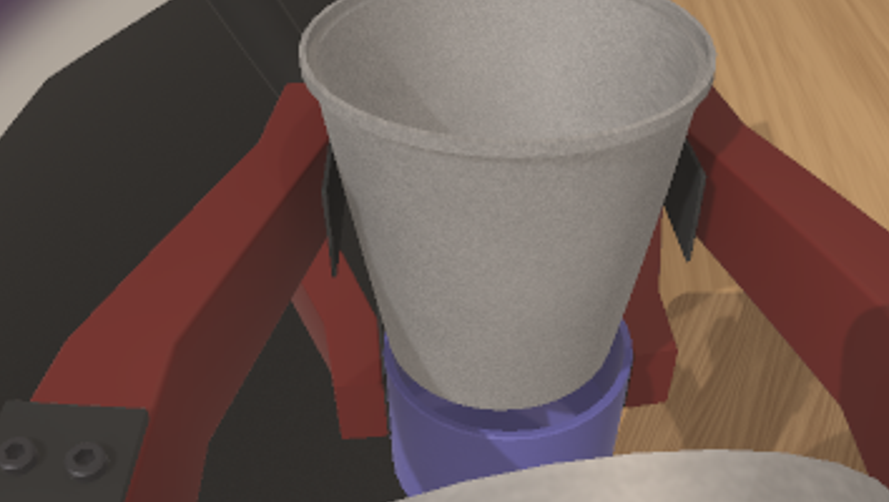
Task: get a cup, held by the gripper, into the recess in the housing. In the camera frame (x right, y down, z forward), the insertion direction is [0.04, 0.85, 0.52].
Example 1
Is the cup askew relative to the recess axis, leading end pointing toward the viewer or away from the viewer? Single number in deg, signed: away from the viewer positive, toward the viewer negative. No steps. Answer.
0
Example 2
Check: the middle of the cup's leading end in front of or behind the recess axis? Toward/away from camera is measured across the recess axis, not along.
in front
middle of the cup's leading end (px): (500, 324)
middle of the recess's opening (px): (508, 341)
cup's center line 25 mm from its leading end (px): (503, 223)
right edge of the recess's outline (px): (623, 343)
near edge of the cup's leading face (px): (495, 409)
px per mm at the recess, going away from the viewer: 3.5
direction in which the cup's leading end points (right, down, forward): [0.04, 0.85, 0.52]
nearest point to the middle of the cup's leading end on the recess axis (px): (509, 316)
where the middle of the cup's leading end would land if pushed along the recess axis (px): (499, 349)
